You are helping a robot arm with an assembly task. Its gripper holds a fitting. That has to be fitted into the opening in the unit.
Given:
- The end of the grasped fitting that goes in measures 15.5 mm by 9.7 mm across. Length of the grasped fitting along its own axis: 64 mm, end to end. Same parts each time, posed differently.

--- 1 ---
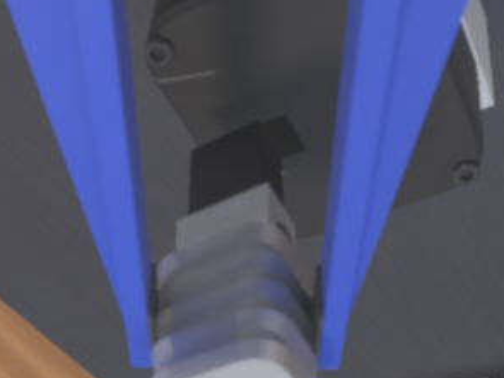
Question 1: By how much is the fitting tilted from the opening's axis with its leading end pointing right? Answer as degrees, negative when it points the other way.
-4.1
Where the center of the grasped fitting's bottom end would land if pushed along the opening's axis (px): (240, 113)
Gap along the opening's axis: 11.5 mm

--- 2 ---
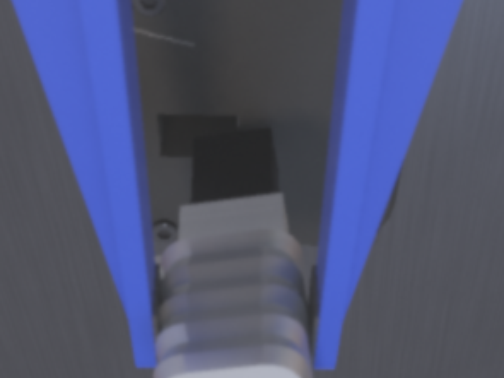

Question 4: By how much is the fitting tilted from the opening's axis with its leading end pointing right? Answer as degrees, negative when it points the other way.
0.0
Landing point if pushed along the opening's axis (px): (236, 143)
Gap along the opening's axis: 2.7 mm

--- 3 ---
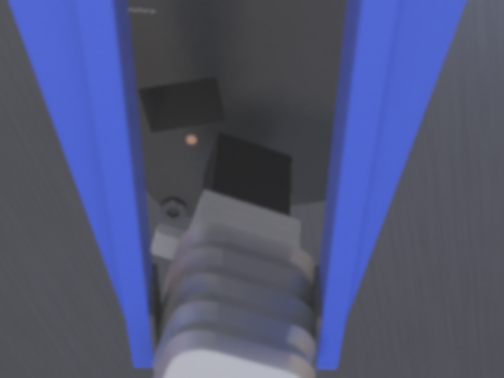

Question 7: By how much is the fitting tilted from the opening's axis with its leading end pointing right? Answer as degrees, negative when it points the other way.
2.6
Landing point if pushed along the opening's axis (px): (247, 138)
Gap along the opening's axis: 8.0 mm

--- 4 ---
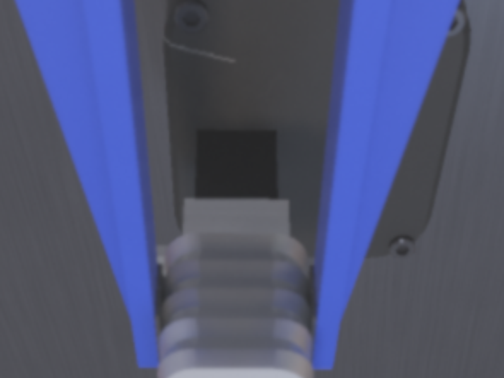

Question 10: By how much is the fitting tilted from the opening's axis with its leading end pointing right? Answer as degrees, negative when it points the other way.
0.0
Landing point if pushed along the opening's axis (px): (236, 151)
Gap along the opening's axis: 0.1 mm

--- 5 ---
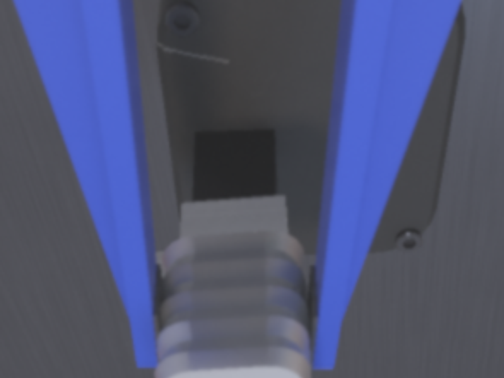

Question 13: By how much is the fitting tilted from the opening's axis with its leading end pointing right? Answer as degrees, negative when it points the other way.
0.0
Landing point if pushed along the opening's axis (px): (236, 151)
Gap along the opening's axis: 0.1 mm

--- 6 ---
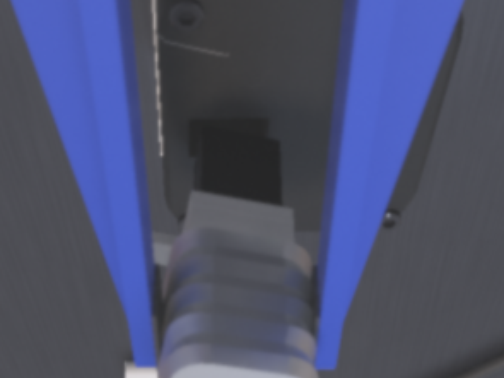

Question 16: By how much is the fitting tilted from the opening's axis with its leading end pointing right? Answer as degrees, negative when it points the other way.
3.4
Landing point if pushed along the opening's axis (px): (235, 141)
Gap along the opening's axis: 2.7 mm

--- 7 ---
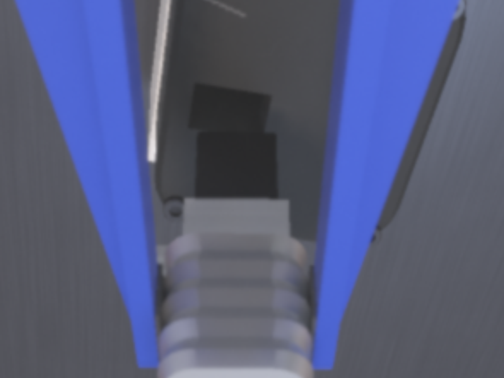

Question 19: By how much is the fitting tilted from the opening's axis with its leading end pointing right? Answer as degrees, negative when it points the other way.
2.7
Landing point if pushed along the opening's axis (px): (234, 124)
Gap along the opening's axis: 10.0 mm

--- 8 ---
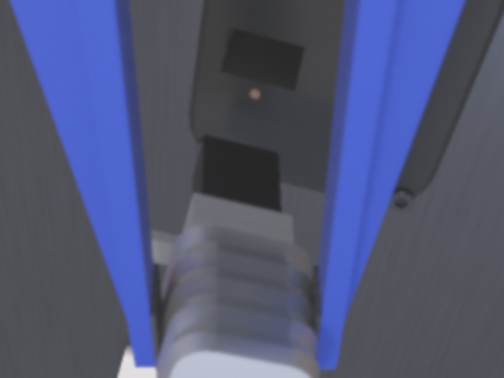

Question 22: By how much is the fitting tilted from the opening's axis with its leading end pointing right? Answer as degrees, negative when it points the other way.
-9.1
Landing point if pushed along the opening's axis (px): (249, 110)
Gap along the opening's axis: 17.3 mm
